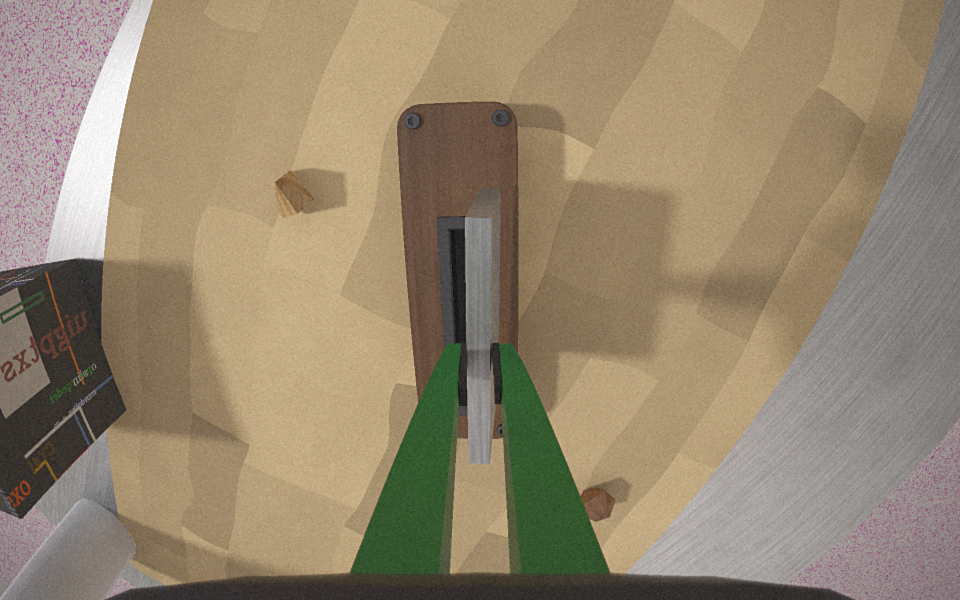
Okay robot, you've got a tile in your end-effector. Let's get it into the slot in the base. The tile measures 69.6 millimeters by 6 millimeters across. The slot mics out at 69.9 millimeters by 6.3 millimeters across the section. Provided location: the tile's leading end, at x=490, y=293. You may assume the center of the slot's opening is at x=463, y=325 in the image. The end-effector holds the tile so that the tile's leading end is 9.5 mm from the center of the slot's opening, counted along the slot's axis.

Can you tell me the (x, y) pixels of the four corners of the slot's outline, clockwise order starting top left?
x=449, y=230, x=468, y=229, x=474, y=407, x=458, y=406

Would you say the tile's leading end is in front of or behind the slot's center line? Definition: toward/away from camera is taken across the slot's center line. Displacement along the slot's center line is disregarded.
in front

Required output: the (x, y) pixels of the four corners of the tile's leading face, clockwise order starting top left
x=481, y=187, x=500, y=187, x=497, y=385, x=481, y=384

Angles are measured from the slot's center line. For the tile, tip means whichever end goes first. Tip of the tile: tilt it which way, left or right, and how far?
3° to the left

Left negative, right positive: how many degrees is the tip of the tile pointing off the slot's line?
3°

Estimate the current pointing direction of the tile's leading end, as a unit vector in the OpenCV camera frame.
[0.09, -0.38, 0.92]

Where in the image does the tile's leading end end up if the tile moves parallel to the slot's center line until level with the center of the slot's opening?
x=490, y=283

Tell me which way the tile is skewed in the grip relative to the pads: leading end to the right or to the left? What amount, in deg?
right, 5 deg

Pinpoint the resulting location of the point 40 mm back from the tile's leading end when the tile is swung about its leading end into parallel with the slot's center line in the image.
x=487, y=350

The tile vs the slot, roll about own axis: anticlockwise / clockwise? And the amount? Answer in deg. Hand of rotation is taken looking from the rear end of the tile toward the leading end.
clockwise, 1 deg

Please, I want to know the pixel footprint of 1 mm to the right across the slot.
2.8

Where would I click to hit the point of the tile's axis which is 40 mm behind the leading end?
x=479, y=351

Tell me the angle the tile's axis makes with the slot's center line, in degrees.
3 deg
